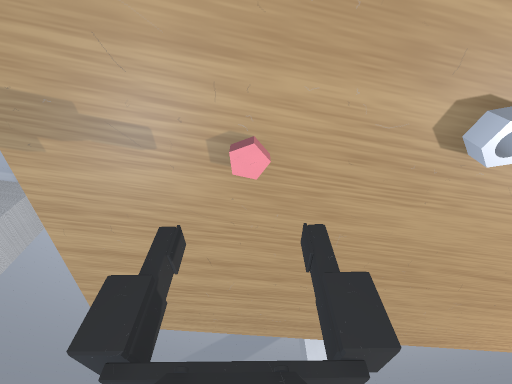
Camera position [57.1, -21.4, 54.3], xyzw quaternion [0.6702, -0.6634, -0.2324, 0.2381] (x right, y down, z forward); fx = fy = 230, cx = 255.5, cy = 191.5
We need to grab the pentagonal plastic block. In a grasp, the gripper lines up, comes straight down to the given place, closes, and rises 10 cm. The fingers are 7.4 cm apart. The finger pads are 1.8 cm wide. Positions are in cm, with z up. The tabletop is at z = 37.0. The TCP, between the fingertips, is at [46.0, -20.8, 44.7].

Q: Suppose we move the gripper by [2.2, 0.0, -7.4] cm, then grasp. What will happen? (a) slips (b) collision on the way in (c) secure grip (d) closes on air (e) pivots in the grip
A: c
